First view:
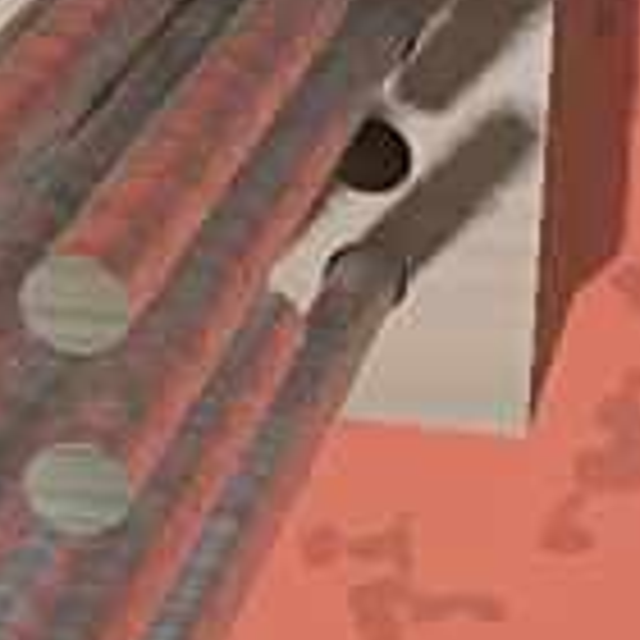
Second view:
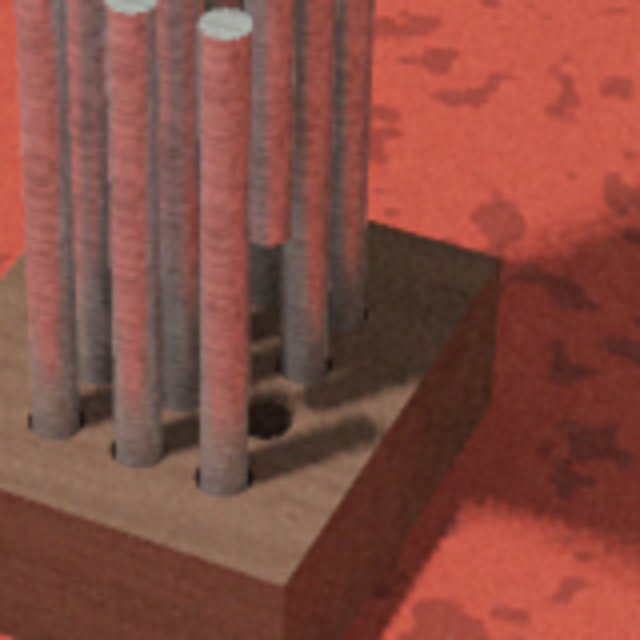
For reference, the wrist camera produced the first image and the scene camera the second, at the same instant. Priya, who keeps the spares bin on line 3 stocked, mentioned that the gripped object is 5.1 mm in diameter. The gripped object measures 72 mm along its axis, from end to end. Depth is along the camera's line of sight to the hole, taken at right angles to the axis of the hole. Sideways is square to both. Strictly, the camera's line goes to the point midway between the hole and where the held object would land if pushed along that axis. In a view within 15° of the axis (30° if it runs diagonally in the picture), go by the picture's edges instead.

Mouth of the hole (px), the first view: (369, 156)
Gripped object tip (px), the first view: (263, 324)
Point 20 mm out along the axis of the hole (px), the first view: (292, 291)
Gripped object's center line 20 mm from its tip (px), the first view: (157, 507)
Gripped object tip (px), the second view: (267, 230)
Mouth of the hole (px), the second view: (264, 420)
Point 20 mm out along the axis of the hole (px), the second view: (266, 275)
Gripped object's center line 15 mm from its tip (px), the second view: (268, 112)
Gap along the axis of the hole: 25.4 mm
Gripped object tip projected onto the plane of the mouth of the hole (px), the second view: (264, 416)
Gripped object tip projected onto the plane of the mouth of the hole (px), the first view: (365, 148)
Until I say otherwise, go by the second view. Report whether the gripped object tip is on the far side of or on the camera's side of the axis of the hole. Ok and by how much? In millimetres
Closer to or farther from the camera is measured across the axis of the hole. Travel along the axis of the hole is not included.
0.7 mm to the far side
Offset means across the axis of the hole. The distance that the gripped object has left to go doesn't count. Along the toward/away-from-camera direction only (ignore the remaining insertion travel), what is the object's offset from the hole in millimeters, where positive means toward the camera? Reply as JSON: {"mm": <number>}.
{"mm": -0.7}
